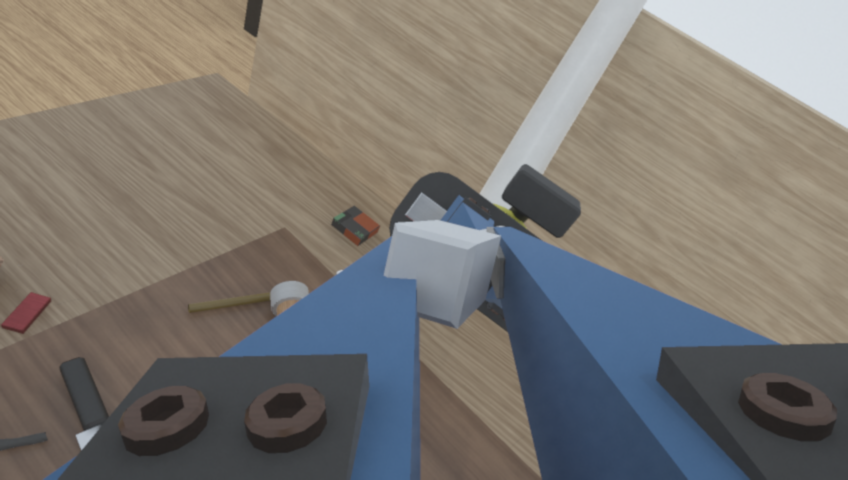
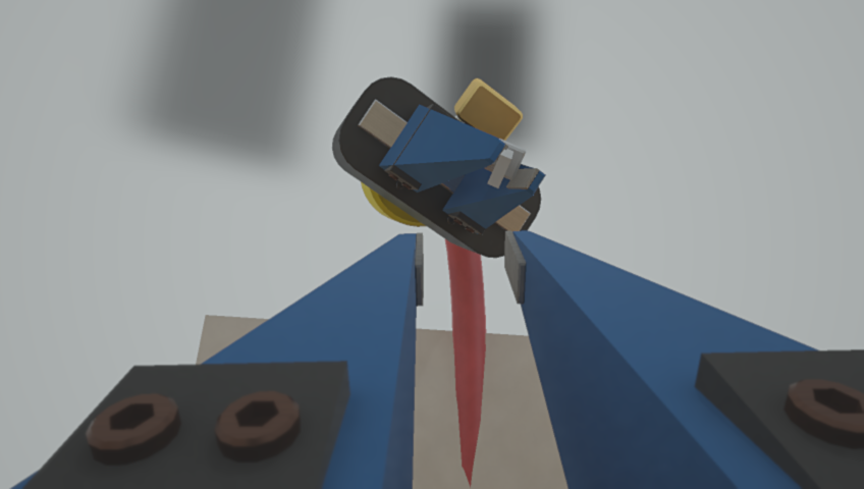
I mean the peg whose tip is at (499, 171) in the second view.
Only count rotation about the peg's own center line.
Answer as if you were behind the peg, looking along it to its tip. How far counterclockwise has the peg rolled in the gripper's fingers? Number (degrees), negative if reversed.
-14

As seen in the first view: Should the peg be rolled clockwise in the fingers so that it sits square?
No

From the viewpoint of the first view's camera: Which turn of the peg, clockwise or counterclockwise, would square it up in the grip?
Counterclockwise
